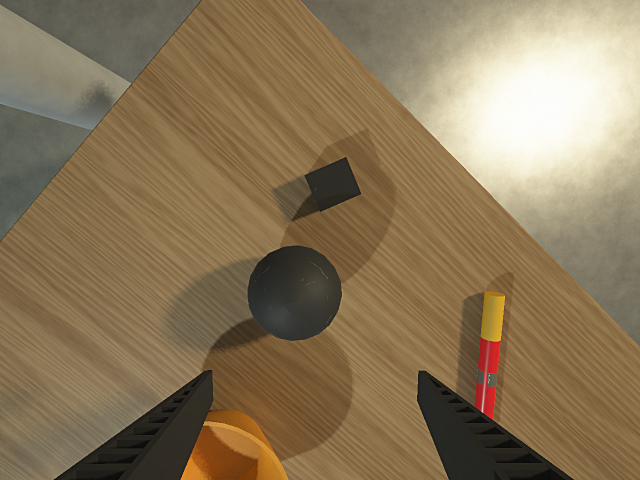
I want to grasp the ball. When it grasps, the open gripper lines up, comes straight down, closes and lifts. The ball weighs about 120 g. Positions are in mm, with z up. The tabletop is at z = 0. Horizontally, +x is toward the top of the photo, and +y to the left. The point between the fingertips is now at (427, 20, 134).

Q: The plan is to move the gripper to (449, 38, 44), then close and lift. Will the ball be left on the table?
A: No
